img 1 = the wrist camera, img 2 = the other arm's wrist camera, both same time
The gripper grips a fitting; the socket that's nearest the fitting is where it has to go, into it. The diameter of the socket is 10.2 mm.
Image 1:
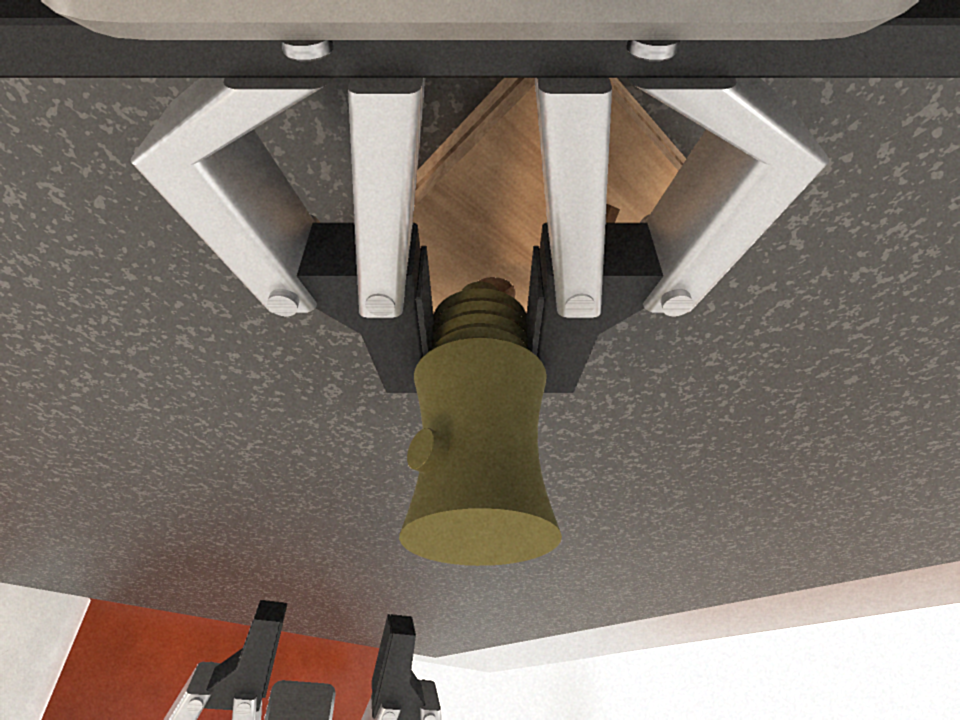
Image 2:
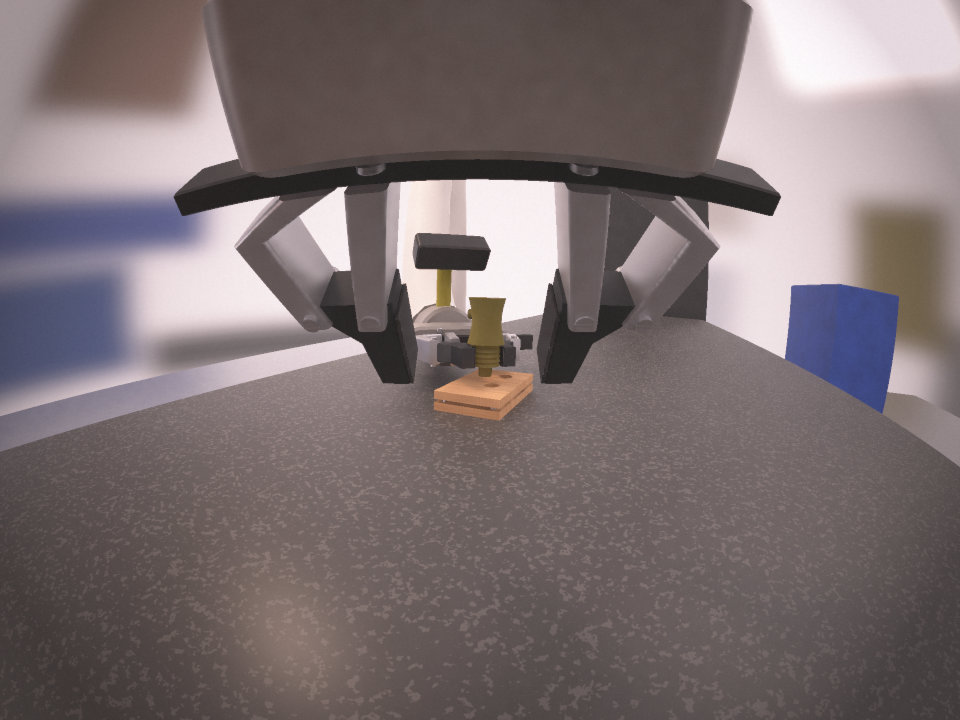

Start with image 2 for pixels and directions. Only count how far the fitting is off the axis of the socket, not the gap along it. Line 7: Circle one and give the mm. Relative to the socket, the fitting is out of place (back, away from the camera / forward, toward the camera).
Back, away from the camera, 4 mm
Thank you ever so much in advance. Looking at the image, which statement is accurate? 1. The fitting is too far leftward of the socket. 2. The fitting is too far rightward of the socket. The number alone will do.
1
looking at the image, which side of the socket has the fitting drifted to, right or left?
left
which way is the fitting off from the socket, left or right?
left
